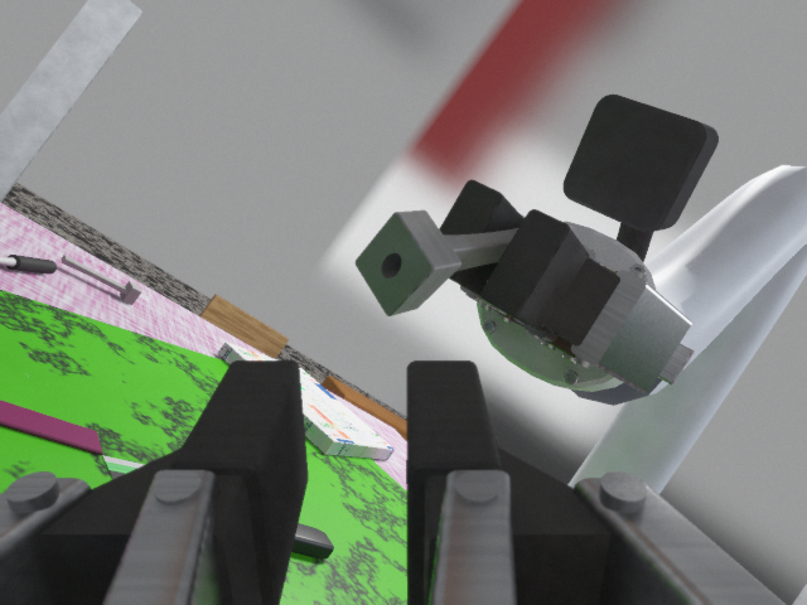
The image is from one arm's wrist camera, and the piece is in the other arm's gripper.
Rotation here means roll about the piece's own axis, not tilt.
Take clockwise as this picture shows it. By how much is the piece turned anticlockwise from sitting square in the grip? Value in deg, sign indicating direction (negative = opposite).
-26
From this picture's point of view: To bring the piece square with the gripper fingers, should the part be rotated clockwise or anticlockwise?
anticlockwise
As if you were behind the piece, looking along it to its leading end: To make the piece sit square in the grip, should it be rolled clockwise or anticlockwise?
clockwise
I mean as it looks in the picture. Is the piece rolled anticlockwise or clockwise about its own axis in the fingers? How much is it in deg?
26° clockwise
